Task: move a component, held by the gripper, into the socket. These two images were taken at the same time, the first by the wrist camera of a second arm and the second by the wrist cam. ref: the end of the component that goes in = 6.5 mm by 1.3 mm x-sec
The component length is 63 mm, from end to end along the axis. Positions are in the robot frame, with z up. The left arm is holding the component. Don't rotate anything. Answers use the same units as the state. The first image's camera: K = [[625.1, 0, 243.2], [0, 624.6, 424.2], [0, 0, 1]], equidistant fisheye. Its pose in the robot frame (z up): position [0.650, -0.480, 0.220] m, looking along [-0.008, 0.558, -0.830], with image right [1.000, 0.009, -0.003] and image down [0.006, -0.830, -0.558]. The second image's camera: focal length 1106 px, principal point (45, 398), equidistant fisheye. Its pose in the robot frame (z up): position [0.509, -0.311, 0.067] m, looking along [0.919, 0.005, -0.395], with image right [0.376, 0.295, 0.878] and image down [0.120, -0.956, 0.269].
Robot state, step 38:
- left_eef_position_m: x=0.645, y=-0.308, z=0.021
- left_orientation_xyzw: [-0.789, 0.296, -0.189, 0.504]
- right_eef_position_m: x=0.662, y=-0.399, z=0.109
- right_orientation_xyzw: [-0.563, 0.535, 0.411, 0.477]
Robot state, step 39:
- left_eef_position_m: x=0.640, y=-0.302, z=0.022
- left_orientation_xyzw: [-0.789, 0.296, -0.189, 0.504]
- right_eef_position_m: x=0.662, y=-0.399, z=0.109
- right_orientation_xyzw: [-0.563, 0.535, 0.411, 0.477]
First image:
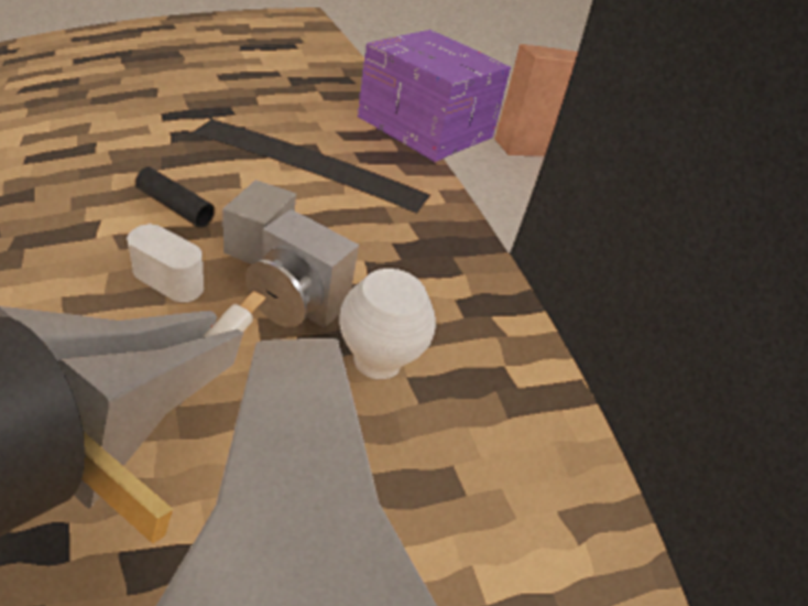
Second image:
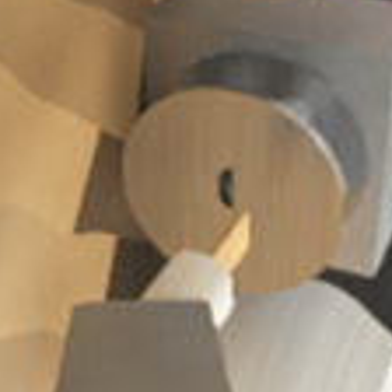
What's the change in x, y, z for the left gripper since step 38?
x=-0.005, y=0.006, z=0.001

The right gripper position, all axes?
x=0.662, y=-0.399, z=0.109

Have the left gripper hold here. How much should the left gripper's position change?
x=0.000, y=0.000, z=0.000

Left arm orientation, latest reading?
[-0.789, 0.296, -0.189, 0.504]
